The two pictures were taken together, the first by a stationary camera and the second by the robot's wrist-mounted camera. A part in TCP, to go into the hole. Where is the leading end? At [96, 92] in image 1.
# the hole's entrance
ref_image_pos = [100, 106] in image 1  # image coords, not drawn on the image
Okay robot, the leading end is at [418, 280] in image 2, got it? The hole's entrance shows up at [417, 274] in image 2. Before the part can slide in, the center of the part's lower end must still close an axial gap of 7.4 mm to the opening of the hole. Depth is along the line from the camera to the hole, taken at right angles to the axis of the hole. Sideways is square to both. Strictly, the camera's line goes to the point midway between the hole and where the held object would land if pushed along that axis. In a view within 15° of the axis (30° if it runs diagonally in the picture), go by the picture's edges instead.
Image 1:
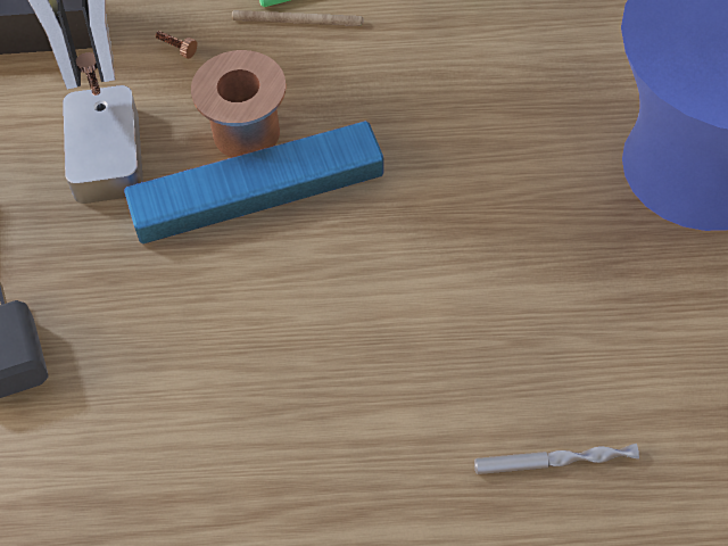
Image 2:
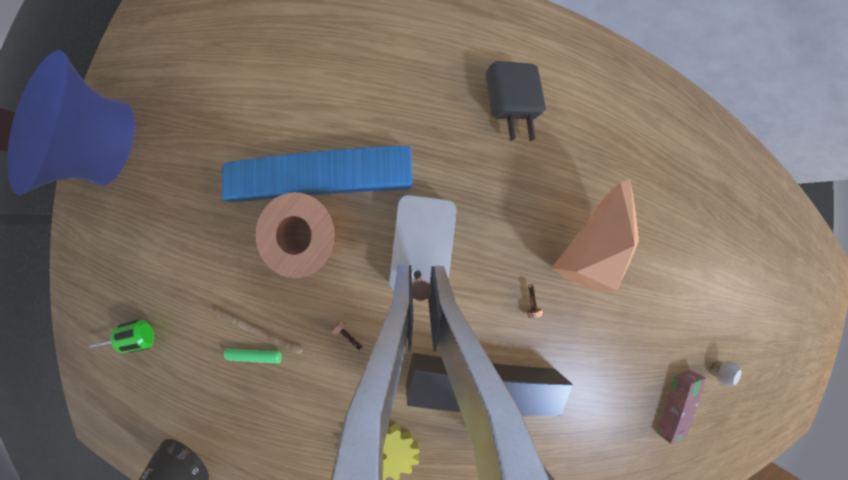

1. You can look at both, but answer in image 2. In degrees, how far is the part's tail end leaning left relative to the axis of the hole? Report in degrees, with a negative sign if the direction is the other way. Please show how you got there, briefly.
Leading end at [418, 280]
10 mm back along its center line: [419, 285]
If it were straight, that would be at [419, 283]
The difference has a component of 0.1 px left
At about 2.11 px/mm, that's 0.1 / 2.11 = 0.0 mm
Its tail end leans asin(0.0 / 10) = 0° that way
Answer: 0

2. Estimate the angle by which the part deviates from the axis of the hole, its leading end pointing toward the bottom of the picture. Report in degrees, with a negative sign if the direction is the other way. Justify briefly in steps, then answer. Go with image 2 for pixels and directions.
Leading end at [418, 280]
10 mm back along its center line: [419, 285]
If it were straight, that would be at [419, 283]
The difference has a component of 1.7 px toward the bottom of the picture
At about 2.08 px/mm, that's 1.7 / 2.08 = 0.8 mm
Its tail end leans asin(0.8 / 10) = 5° that way, so its leading end points toward the top of the picture
Answer: -5

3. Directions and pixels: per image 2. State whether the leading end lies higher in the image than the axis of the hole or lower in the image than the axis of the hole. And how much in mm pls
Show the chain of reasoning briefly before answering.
Leading end at [418, 280], hole at [417, 274]
Gap along the axis ≈ 7.4 mm
Pushed straight in, it lands at [417, 278]
Its miss has a component of 3.1 px toward the bottom of the picture
Scale that way ≈ 1.88 px/mm
Offset = 3.1 / 1.88 = 1.6 mm
Answer: Lower, 1.6 mm
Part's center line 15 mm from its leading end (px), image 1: [88, 67]
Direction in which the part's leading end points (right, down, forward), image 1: [0.05, 0.59, 0.80]
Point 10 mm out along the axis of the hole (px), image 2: [418, 277]
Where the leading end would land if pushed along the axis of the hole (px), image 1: [100, 103]
